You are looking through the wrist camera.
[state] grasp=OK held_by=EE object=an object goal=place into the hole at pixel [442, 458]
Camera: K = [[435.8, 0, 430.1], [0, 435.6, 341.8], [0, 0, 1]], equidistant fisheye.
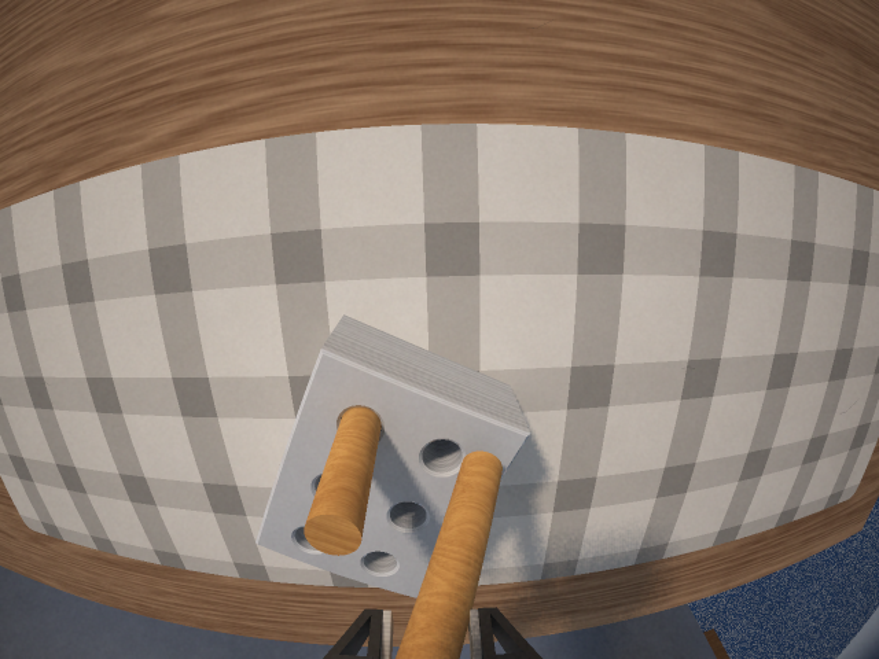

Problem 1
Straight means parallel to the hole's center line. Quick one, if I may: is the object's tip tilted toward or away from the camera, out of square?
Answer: Toward
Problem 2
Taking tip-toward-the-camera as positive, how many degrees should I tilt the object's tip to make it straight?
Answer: -5 degrees
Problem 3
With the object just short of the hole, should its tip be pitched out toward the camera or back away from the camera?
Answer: Back away from the camera
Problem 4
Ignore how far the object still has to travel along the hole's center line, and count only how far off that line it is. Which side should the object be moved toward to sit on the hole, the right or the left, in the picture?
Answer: left
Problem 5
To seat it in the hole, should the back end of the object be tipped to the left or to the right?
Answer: right
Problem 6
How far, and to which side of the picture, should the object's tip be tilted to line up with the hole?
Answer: 16° to the left
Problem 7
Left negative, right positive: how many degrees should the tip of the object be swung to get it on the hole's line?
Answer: -16°
